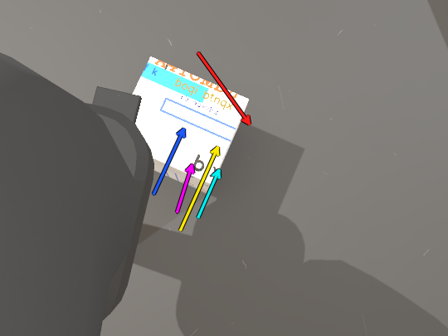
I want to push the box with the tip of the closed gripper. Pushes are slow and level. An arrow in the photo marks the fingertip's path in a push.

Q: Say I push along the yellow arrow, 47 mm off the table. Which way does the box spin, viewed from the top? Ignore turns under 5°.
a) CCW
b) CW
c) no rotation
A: a
